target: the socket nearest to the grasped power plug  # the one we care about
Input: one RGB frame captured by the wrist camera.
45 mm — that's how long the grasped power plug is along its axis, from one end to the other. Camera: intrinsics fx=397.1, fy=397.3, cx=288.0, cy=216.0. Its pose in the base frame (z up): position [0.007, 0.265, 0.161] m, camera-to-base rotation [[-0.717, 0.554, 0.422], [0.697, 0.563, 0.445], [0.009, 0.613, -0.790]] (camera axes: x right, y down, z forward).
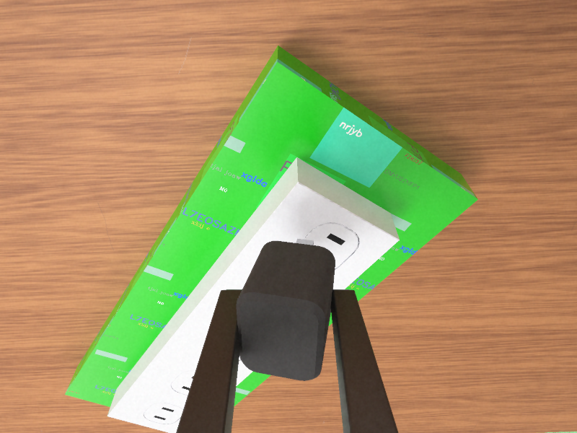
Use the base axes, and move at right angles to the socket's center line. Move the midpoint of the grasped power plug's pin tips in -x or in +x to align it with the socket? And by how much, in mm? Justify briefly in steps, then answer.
Move right ≈ 8.7 mm, along [-0.79, 0.61, 0.00]
Move away from the camera ≈ 7.2 mm, along [0.61, 0.79, 0.00]
x: 8.7 × -0.79 + 7.2 × 0.61 = -2.5 mm
Answer: -x, 2.5 mm
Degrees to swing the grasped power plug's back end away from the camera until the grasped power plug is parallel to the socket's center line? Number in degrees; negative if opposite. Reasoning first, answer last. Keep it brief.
Tip at (305, 254)
30 mm back along its center line: (289, 306)
If it were straight, that would be at (308, 318)
The difference has a component of 10.3 px toward the camera
At about 1.99 px/mm, that's 10.3 / 1.99 = 5.2 mm
Its back end leans asin(5.2 / 30) = 10° that way, so its tip points away from the camera
Answer: 10
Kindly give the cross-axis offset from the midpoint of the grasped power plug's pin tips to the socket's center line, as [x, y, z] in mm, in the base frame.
[-2.5, 11.0, 0.0]
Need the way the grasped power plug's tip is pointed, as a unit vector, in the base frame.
[-0.05, 0.26, -0.97]
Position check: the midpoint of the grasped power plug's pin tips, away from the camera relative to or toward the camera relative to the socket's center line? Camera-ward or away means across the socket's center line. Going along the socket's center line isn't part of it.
toward
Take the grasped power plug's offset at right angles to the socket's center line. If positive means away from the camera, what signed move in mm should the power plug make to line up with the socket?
+7.2 mm
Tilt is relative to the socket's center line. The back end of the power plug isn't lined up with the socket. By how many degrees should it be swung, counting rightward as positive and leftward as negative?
+11°
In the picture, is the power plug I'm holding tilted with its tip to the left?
No
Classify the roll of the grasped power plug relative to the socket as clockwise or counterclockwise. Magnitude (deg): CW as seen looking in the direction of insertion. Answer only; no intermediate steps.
counterclockwise, 34 deg
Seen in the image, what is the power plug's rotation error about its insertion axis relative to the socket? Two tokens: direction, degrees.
anticlockwise 34
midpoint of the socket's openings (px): (326, 248)
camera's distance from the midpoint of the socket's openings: 16.6 cm
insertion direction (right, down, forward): [-0.01, -0.61, 0.79]
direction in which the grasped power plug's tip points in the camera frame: [0.20, -0.48, 0.86]
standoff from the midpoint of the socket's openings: 9.9 mm
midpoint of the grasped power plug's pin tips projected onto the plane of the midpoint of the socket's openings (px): (304, 237)
